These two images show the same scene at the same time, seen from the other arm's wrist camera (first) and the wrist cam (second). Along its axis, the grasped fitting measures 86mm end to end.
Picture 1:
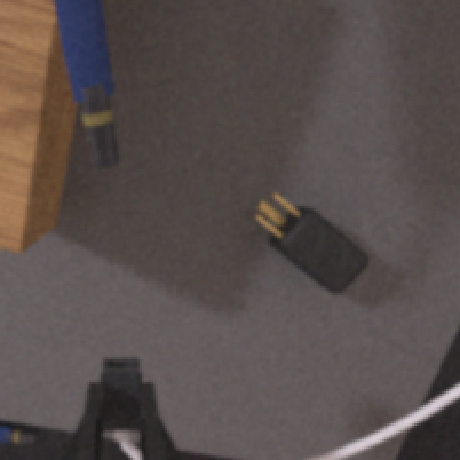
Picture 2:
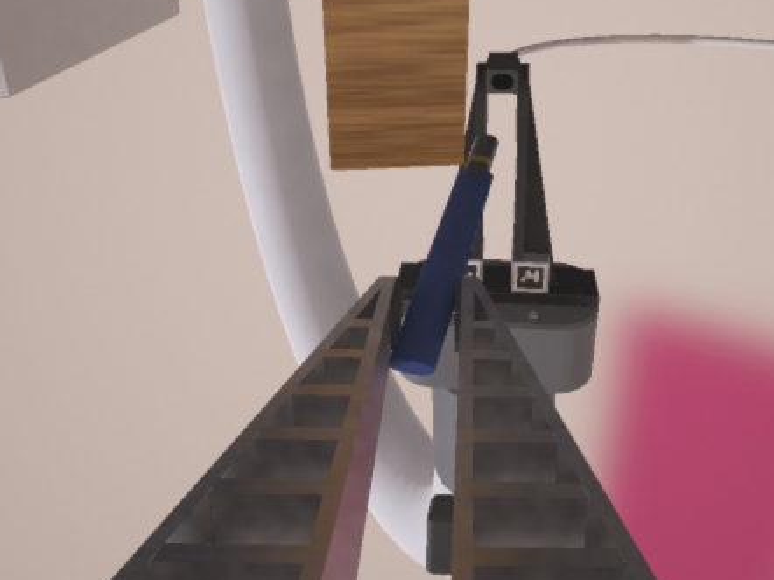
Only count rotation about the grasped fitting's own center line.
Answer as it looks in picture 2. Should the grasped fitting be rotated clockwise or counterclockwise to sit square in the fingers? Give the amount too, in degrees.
Clockwise, 7°

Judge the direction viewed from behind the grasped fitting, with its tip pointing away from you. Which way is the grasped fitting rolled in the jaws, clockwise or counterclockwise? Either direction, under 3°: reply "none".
Counterclockwise

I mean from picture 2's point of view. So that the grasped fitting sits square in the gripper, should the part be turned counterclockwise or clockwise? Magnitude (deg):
Clockwise, 7°
